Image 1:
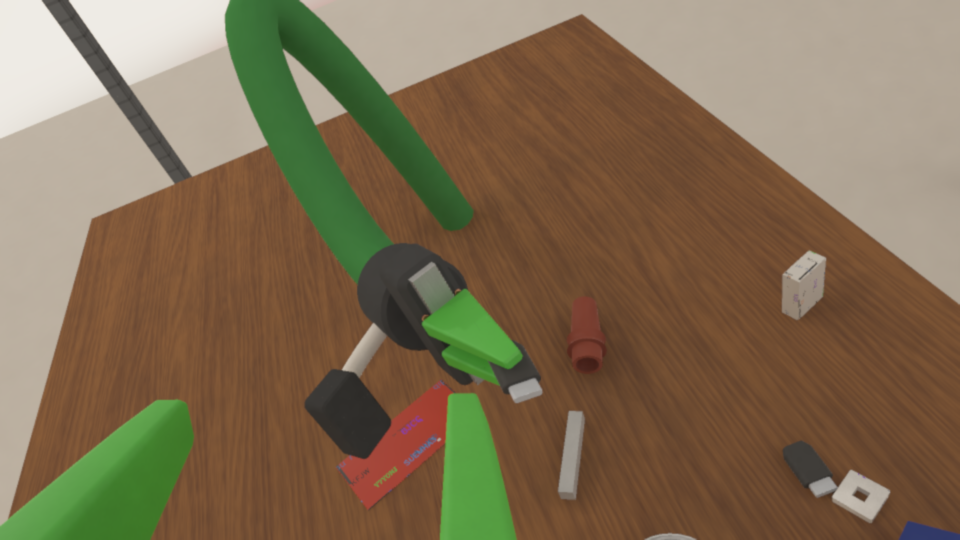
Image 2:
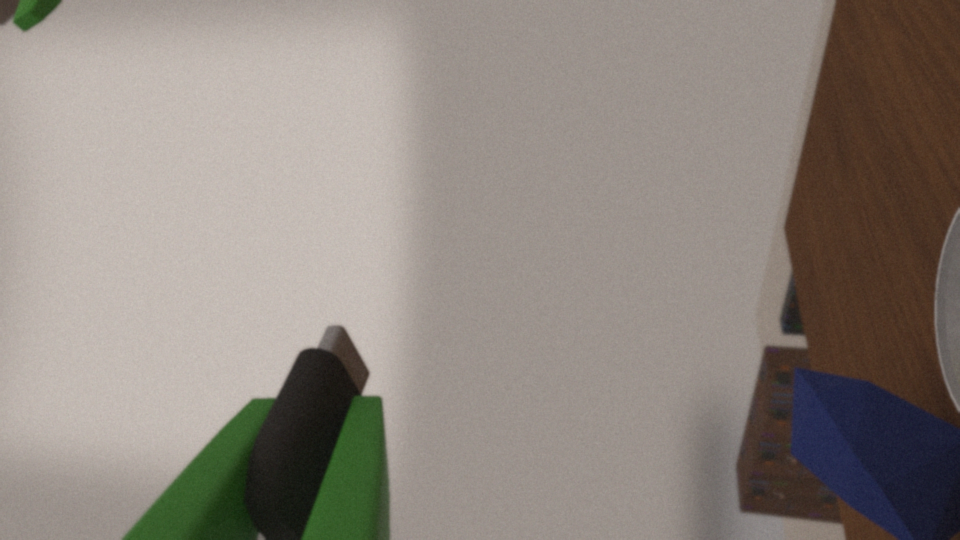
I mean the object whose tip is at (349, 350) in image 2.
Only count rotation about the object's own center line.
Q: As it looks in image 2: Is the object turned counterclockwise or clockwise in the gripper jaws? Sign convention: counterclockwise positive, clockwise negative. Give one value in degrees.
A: 16.3
